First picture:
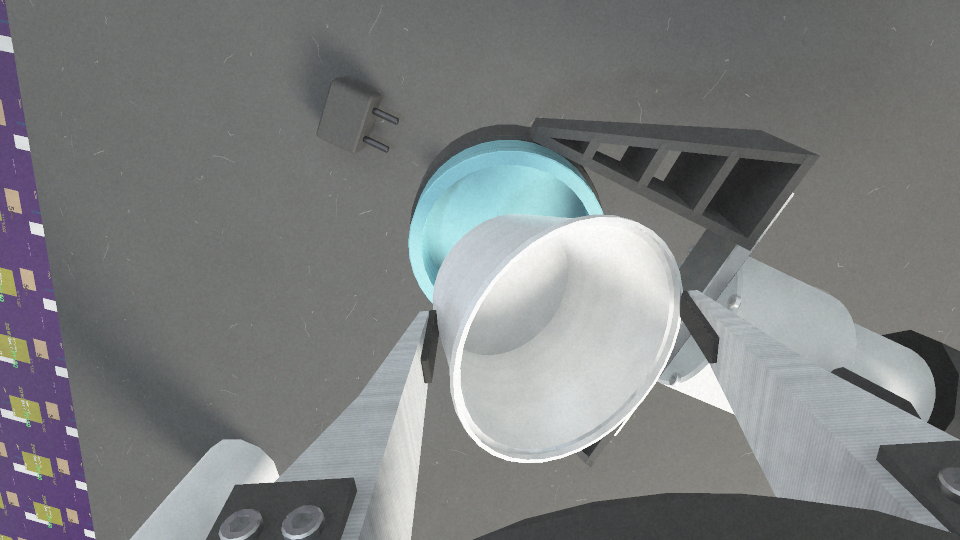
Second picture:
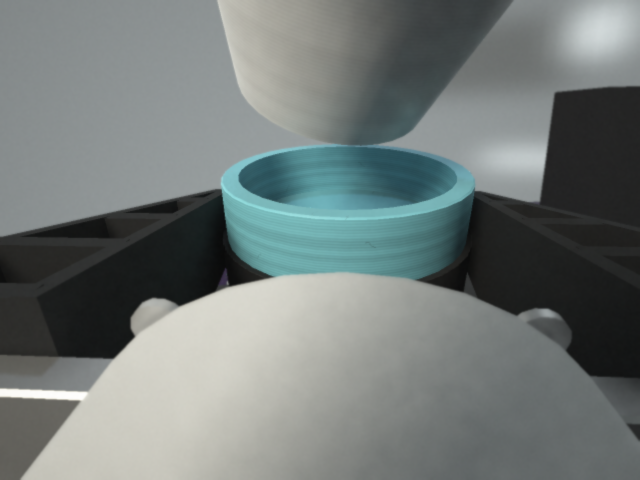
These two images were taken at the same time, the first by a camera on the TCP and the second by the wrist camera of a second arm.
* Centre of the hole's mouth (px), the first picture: (507, 250)
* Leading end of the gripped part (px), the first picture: (504, 288)
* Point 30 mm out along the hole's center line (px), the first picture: (511, 293)
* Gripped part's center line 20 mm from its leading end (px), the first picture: (541, 318)
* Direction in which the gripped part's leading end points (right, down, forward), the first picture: [-0.44, -0.36, 0.82]
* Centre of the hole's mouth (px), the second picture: (345, 170)
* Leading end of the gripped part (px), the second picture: (332, 85)
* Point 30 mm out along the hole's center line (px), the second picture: (347, 42)
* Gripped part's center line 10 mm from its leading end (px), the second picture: (341, 44)
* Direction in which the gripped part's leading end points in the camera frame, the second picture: [-0.17, 0.62, 0.77]
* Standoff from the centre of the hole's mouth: 20.8 mm
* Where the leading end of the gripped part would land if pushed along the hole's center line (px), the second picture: (332, 170)
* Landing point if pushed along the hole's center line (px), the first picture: (502, 259)

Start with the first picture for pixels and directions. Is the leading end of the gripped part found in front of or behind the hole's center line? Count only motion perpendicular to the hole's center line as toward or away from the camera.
Behind
